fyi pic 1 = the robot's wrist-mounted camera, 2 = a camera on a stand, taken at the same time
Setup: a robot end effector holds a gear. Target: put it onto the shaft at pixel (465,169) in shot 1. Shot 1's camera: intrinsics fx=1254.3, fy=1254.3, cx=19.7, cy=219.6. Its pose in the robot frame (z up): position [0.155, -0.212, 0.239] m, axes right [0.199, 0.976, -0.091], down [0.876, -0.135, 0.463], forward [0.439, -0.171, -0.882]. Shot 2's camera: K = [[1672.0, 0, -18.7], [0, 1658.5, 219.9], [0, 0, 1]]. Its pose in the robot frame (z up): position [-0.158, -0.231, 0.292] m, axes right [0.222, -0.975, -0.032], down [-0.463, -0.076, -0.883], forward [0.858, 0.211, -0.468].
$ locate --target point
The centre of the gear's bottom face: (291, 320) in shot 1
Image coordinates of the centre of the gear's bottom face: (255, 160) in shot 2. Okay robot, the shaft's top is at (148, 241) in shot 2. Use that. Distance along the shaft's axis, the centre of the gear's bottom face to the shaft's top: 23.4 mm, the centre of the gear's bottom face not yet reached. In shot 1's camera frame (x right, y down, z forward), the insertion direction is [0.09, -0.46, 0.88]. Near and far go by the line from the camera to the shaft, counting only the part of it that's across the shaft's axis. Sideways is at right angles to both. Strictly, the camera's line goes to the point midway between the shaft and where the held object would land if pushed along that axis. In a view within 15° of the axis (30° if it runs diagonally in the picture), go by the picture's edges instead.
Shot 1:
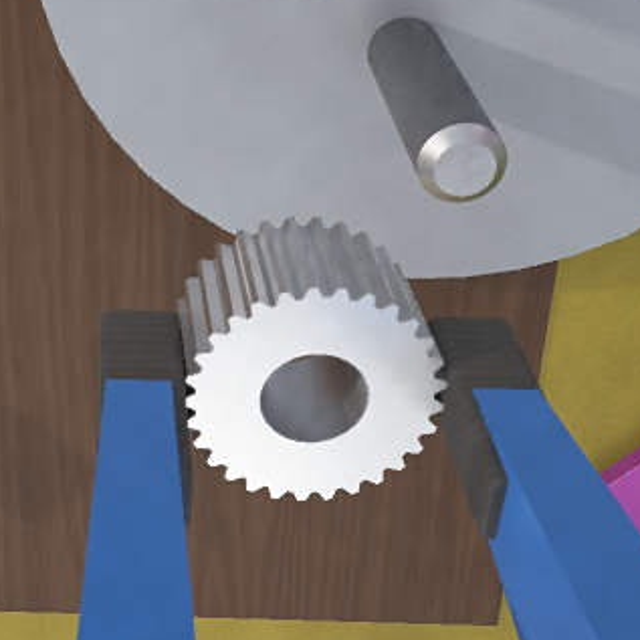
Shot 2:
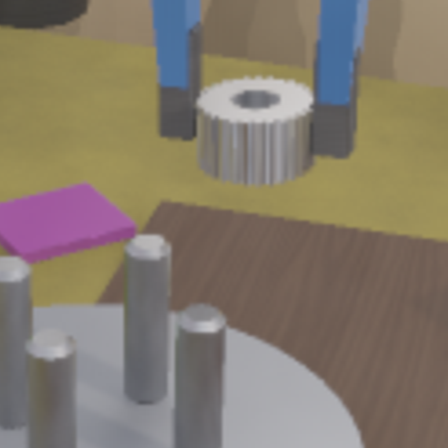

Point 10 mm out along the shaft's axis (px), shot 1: (481, 200)
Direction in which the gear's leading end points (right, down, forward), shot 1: [0.04, -0.46, 0.89]
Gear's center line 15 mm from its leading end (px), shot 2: (255, 109)
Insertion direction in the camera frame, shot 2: [0.03, 0.88, 0.47]
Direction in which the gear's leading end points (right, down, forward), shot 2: [0.08, 0.89, 0.45]
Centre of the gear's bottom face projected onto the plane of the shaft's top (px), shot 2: (251, 237)
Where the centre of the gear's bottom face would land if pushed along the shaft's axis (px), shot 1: (276, 236)
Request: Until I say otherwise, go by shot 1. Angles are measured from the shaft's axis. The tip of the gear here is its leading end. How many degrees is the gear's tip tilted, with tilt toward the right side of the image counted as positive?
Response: -2.6°
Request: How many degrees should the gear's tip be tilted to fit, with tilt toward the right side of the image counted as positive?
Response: 2.6°
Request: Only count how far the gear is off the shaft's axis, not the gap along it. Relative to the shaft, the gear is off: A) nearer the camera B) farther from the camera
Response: B
